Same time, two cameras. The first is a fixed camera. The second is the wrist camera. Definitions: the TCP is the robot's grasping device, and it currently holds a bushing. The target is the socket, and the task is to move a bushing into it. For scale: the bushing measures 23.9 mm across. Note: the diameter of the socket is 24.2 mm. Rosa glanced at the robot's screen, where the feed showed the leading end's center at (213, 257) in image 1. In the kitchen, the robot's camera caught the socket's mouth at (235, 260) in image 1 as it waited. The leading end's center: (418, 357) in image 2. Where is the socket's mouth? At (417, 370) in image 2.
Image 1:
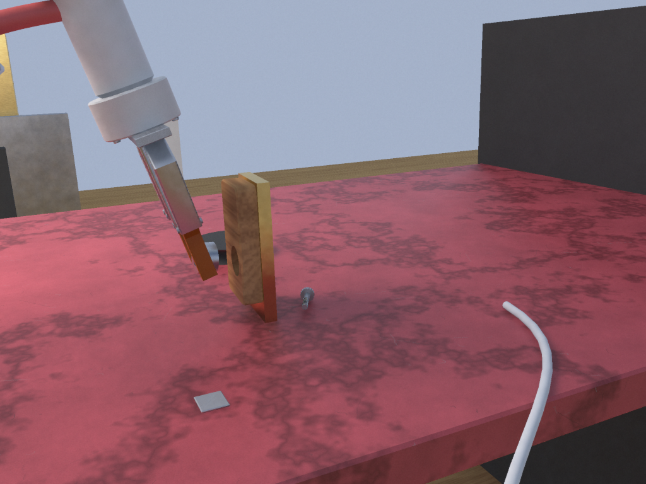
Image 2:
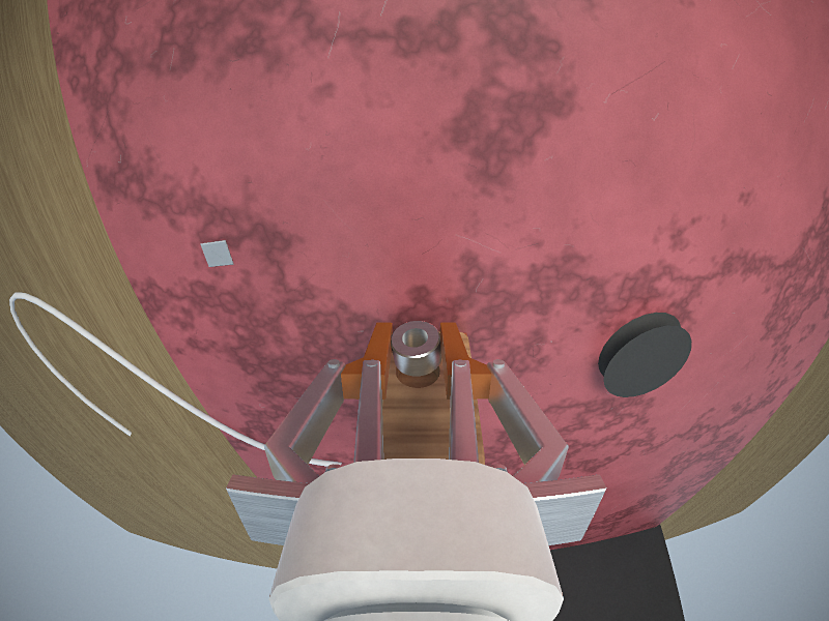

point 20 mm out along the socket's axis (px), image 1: (209, 264)
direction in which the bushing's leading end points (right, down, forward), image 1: [0.88, -0.08, 0.46]
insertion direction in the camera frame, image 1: [0.93, -0.13, 0.35]
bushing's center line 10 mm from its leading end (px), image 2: (415, 344)
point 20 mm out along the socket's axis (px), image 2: (417, 344)
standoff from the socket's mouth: 16.3 mm
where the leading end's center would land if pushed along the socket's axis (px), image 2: (417, 378)
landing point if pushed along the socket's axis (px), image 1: (234, 254)

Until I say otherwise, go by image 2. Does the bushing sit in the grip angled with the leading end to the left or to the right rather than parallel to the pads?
right

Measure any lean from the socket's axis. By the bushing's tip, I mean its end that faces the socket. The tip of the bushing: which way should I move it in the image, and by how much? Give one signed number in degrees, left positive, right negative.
6°

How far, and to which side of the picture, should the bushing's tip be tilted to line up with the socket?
6° to the left

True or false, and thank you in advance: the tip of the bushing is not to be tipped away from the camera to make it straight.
True

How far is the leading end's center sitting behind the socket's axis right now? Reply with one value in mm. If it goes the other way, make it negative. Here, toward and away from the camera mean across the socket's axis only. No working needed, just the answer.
-5.5
